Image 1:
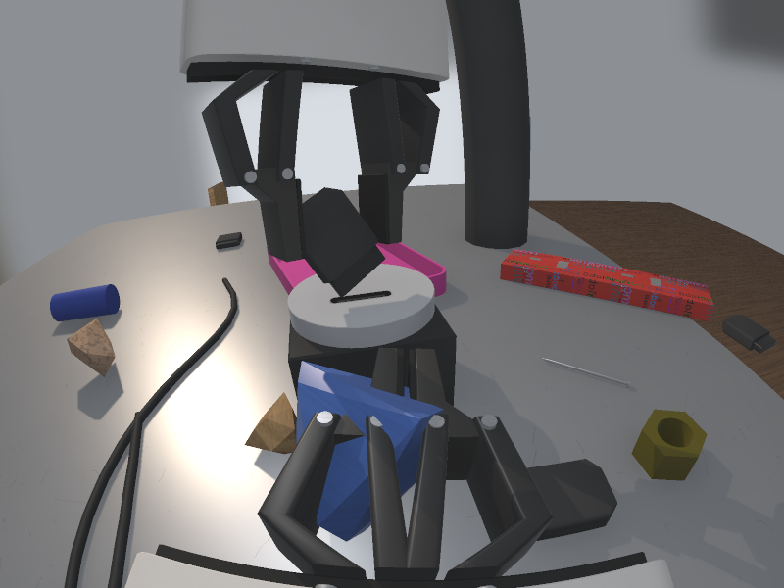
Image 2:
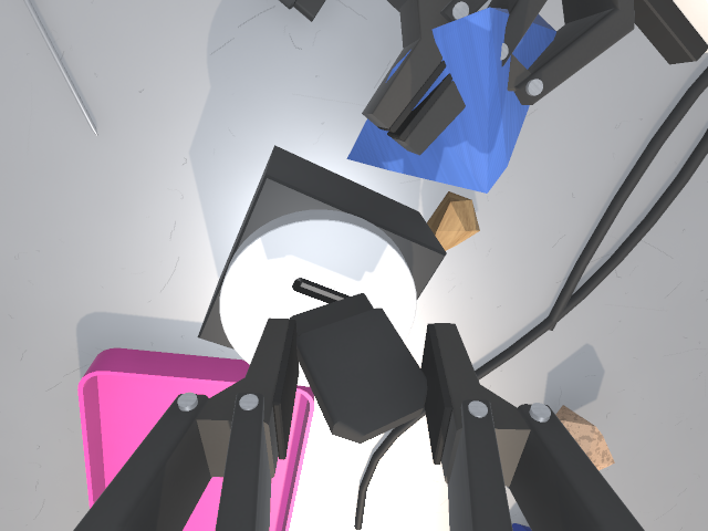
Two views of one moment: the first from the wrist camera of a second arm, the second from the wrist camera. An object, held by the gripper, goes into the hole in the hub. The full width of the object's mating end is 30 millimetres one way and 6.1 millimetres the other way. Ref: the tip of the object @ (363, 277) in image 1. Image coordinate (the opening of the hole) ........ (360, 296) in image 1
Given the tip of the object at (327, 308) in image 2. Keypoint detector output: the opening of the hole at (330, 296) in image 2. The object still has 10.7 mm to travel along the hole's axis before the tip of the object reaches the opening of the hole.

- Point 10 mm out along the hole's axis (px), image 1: (359, 278)
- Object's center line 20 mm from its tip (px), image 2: (353, 354)
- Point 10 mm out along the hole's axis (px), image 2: (331, 311)
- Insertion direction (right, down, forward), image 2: [-0.08, -0.44, 0.89]
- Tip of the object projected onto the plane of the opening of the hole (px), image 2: (326, 293)
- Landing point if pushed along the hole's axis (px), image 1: (365, 297)
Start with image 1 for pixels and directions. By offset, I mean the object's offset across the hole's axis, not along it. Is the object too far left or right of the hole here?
right
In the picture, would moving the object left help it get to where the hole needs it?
Yes
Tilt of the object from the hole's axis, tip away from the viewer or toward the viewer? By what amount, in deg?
Toward, 8.5°
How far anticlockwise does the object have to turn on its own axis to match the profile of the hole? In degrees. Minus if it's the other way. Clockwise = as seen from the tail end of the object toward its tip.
-25.4
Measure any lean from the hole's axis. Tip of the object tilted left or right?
Right
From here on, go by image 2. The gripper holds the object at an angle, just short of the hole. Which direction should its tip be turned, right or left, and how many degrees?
Right, 20.7 degrees
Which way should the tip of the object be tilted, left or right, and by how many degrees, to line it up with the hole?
Right, 20.7 degrees
